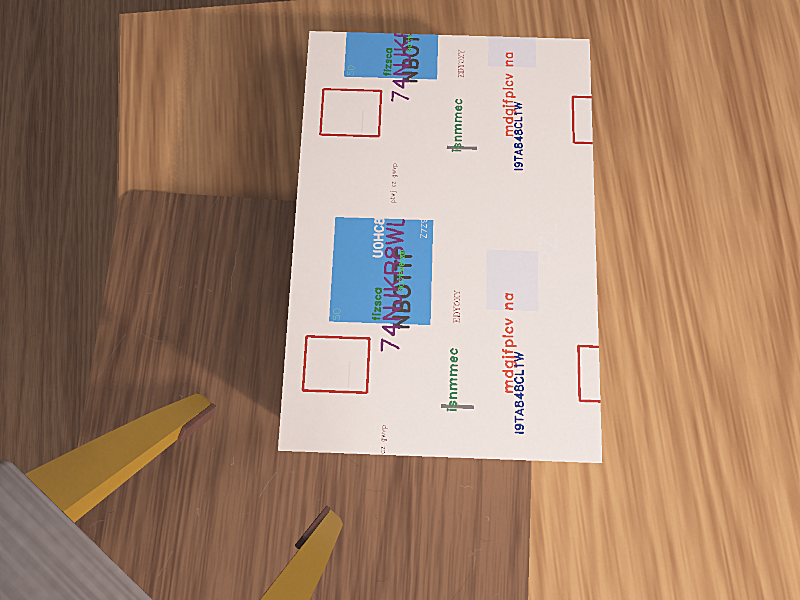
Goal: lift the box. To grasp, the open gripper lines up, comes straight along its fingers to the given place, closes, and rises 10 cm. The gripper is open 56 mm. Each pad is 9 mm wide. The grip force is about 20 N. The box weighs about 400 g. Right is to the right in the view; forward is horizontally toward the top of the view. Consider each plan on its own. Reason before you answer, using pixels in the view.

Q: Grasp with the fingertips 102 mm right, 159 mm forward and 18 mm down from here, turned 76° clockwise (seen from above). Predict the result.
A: Open fingertips: [486, 153] and [535, 54]
Their height above the table: 53 mm
Way in: a finger hits the box at [438, 108].
Answer: A finger hits the box on the way in.

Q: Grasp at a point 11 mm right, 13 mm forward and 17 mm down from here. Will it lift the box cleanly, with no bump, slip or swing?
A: Open fingertips: [255, 380] and [356, 468]
Their height above the table: 54 mm
Way in: clear.
The fingers overlap it by 18 mm from their tips.
They meet a corner or a slope.
That's too steep for friction to hold.
Answer: No
